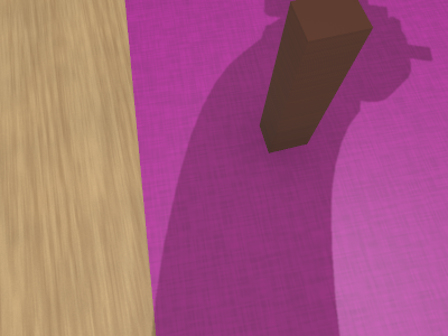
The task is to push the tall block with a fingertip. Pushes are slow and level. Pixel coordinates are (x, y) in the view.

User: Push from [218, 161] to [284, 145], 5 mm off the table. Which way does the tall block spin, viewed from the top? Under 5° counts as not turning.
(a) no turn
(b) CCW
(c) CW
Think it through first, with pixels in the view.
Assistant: In the view, it goes mostly right.
The center of mass is at [300, 89]. Projected to the push's height, it's at [284, 131].
The push's line passes below the center of mass.
Pushing right, below the center of mass, turns it counterclockwise.
Answer: b
